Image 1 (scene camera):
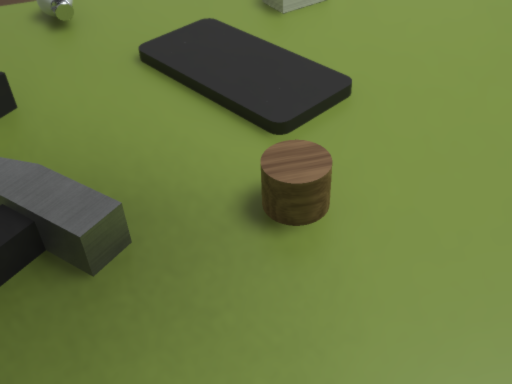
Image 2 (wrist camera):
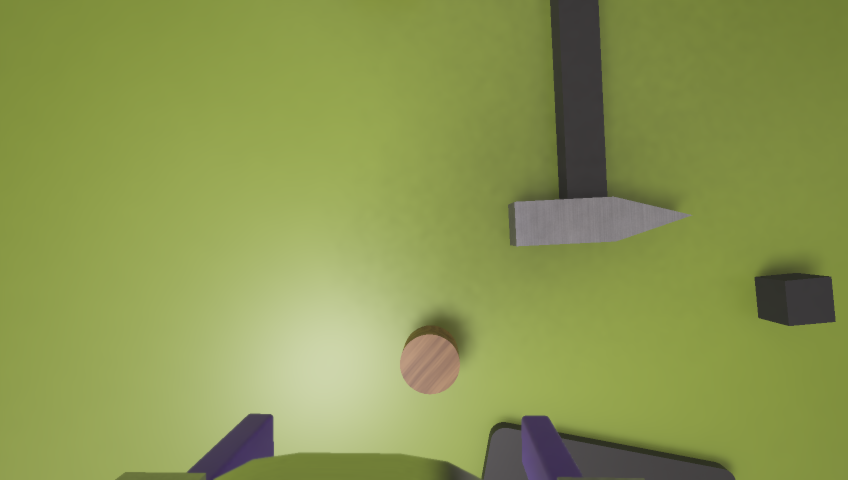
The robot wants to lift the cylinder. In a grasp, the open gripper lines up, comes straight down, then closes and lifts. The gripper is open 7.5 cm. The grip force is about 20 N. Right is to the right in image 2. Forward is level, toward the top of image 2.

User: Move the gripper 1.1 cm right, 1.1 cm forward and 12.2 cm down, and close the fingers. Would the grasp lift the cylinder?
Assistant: No.
